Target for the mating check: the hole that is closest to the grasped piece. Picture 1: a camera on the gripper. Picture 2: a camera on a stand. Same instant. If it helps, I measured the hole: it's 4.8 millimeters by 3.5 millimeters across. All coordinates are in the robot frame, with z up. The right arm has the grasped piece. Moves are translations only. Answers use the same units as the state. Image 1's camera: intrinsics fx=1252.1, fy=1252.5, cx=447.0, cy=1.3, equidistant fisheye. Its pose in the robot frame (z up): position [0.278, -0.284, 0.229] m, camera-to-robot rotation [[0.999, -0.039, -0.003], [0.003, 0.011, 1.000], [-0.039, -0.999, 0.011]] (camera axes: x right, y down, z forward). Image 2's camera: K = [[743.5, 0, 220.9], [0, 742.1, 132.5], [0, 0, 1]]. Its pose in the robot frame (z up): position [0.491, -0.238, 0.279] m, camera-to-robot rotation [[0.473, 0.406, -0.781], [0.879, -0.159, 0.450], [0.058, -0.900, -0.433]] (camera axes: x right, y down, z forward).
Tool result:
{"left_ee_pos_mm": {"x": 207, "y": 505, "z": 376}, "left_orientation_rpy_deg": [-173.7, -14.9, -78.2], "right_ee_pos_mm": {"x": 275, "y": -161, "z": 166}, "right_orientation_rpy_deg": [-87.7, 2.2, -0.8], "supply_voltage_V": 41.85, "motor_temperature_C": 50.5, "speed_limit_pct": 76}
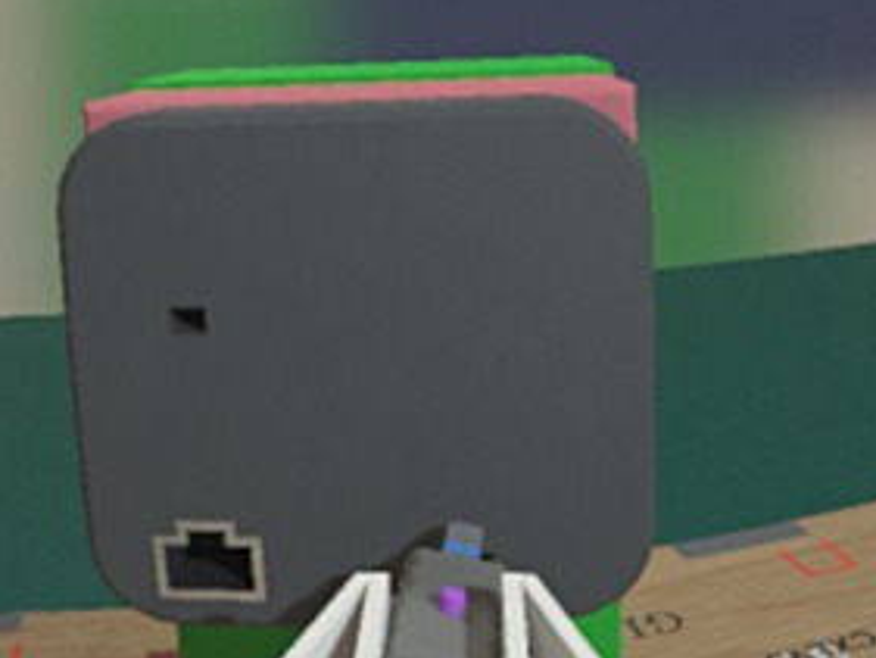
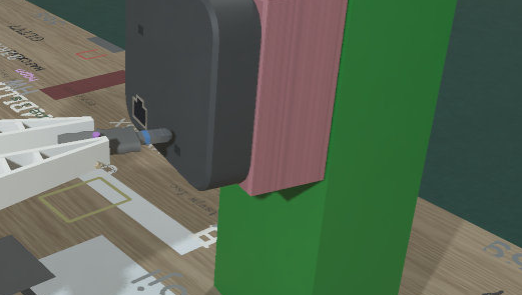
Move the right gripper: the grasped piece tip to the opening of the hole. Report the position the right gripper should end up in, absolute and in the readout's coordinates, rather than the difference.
{"x": 276, "y": -159, "z": 160}
